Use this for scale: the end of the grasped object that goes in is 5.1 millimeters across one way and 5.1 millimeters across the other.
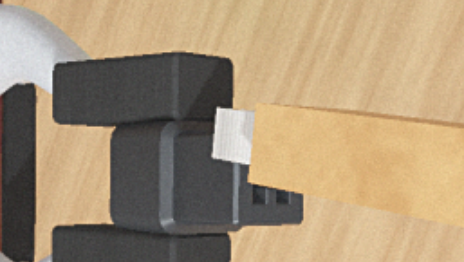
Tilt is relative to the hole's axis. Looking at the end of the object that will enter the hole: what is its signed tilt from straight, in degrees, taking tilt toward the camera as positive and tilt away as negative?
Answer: 4°
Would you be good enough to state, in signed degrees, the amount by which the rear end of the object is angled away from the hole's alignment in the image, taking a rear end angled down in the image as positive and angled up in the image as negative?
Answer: +7°
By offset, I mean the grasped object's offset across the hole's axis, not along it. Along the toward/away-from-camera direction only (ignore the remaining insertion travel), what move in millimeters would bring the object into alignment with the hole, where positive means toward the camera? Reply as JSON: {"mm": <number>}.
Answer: {"mm": -7.6}
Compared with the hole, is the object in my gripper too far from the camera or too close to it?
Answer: It's too close to the camera.
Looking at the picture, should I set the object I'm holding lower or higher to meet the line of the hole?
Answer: lower
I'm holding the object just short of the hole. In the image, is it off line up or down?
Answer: up
